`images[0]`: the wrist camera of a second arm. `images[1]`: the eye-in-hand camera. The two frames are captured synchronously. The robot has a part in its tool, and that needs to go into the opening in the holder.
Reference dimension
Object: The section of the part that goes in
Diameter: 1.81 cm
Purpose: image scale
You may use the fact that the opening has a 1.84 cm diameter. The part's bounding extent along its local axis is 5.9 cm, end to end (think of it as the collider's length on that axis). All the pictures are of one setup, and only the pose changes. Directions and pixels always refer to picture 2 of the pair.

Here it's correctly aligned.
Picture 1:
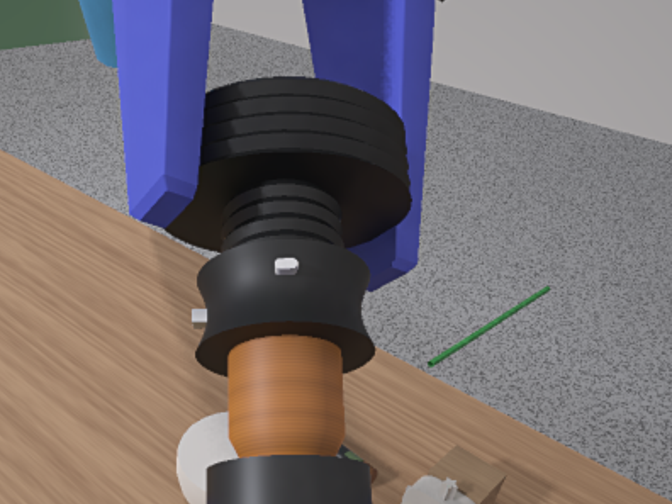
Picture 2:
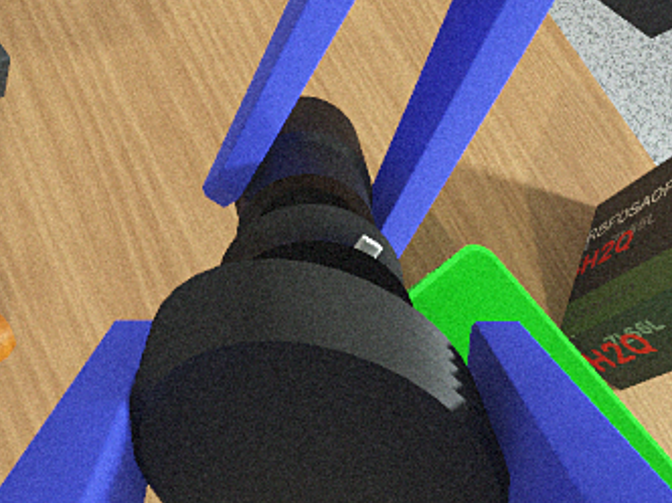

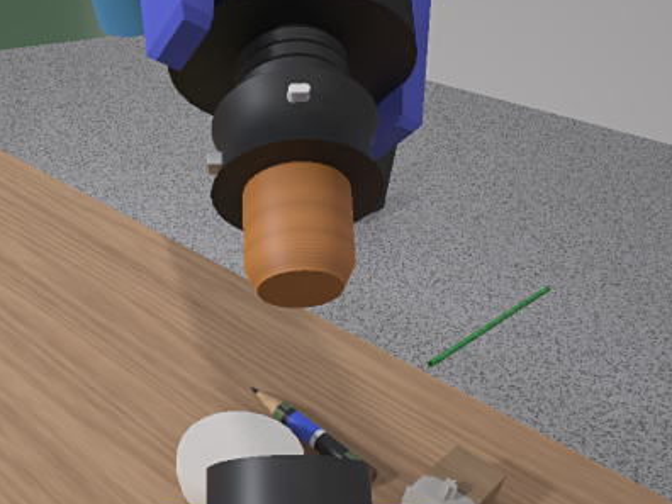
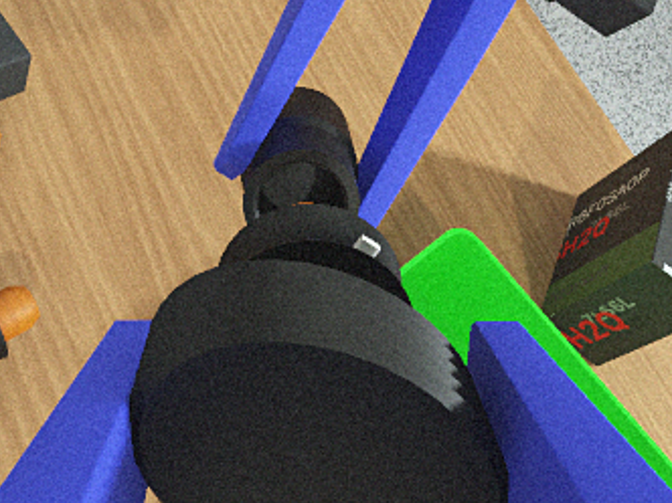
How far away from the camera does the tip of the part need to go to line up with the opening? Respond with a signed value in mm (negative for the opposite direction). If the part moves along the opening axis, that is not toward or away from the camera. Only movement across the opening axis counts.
4.6
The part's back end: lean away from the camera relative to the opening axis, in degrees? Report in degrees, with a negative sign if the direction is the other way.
0
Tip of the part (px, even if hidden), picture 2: (304, 241)

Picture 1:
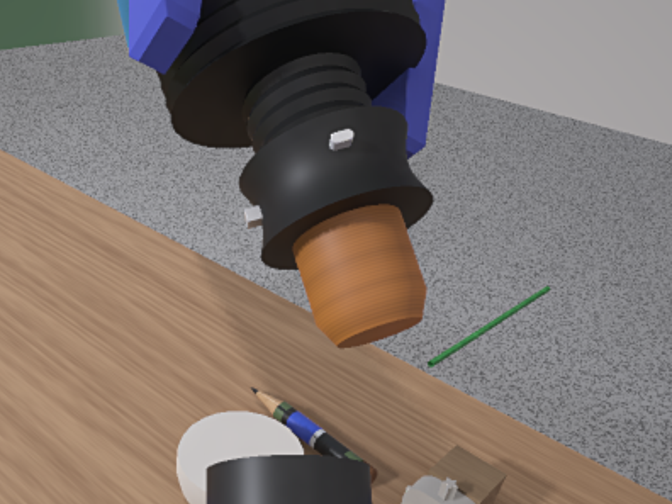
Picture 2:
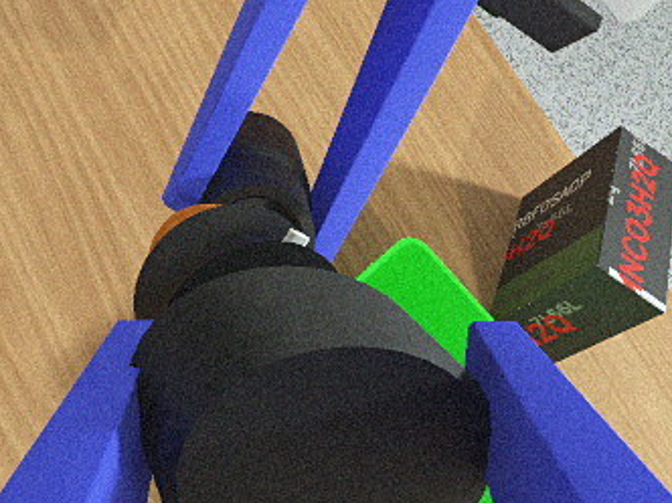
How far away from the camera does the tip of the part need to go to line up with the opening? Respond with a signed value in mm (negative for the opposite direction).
10.0
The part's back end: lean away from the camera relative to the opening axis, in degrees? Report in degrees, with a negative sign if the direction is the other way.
1
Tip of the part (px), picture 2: (194, 243)

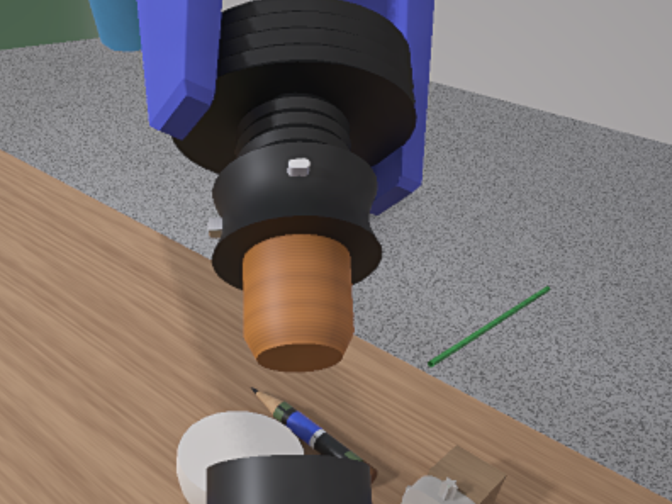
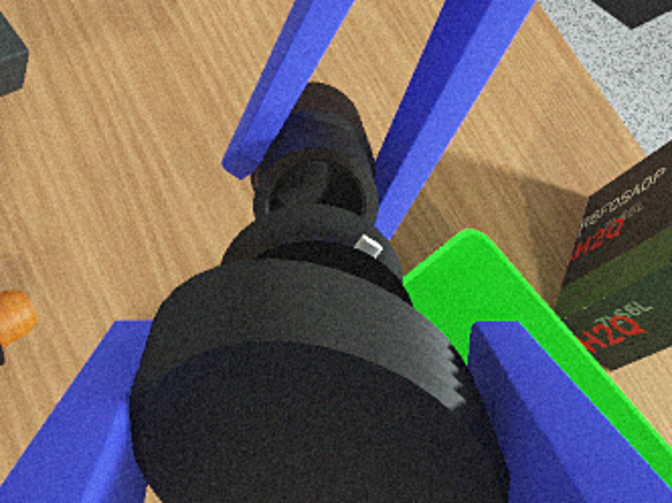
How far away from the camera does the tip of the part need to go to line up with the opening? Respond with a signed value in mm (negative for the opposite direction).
1.0
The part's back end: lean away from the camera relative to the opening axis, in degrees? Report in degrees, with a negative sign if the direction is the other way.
0
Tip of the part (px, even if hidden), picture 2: (306, 242)
